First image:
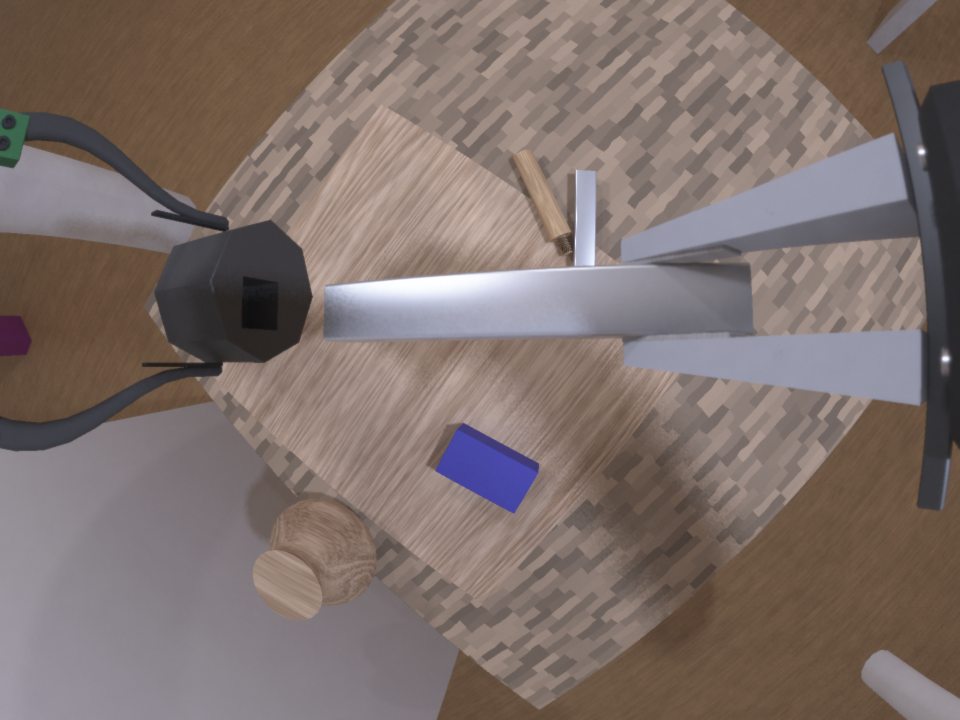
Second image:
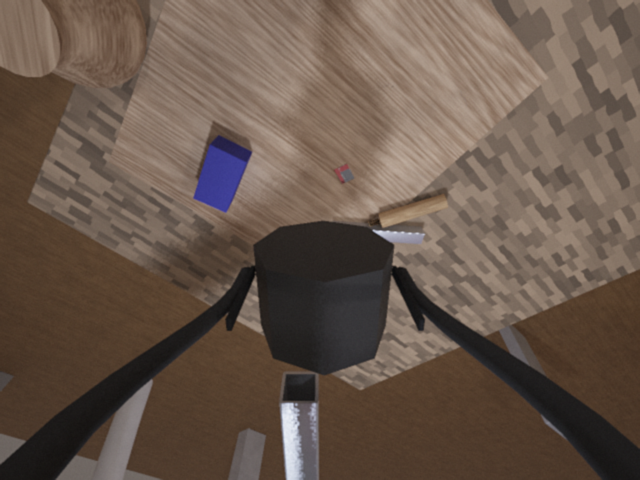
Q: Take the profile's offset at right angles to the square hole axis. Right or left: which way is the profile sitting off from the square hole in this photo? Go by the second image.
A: left
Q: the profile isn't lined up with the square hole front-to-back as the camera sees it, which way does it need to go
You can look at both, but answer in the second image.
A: forward, toward the camera
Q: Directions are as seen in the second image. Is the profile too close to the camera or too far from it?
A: Too far
